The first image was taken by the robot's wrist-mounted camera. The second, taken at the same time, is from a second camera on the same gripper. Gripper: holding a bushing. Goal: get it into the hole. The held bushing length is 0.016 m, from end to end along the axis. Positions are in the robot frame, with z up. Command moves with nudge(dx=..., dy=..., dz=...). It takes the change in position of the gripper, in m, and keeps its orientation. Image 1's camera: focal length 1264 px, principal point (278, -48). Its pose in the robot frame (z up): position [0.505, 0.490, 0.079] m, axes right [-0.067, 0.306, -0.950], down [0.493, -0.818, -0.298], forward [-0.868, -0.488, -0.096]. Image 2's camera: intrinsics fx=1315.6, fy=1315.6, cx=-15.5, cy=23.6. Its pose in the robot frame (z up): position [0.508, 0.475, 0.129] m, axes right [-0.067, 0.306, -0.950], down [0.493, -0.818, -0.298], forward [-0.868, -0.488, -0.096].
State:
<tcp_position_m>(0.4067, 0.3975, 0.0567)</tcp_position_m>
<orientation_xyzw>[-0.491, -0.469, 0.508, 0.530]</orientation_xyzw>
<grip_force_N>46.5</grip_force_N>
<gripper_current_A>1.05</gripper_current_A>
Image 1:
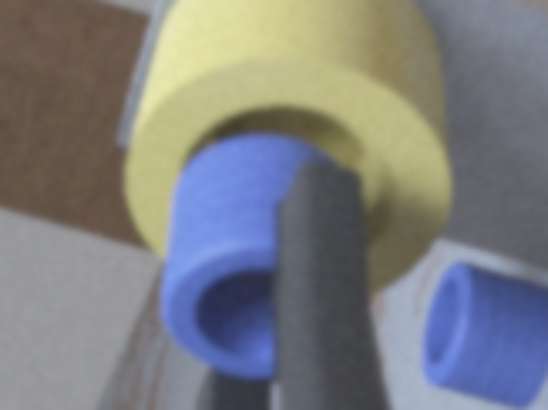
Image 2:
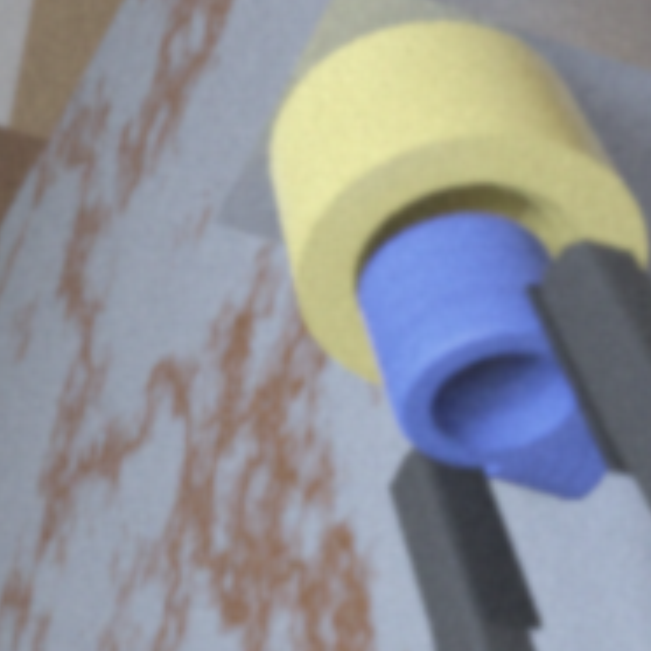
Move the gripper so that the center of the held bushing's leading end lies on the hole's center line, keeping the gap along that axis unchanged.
nudge(dx=0.0000, dy=0.0000, dz=-0.0024)
